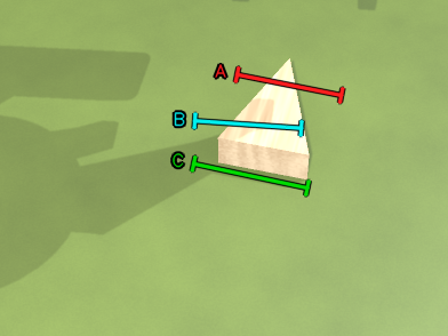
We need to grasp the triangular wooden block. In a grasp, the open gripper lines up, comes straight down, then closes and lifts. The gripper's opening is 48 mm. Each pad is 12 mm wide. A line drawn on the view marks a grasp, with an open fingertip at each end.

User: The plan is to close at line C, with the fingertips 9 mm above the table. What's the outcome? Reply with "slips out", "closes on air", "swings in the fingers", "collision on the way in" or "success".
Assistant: closes on air
